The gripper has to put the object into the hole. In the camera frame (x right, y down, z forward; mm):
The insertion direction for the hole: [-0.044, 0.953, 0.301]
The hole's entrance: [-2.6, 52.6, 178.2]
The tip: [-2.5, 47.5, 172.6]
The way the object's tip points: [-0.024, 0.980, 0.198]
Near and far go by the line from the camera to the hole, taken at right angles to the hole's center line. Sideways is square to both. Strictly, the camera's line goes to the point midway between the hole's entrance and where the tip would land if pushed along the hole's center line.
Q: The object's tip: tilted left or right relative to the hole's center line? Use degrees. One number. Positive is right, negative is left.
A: 1

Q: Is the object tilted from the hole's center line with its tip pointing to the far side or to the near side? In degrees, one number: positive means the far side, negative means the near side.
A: -6

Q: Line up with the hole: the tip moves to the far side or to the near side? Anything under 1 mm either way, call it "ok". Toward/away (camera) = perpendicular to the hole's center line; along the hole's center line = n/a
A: far side

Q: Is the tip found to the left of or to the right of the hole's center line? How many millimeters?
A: left, 0.1 mm
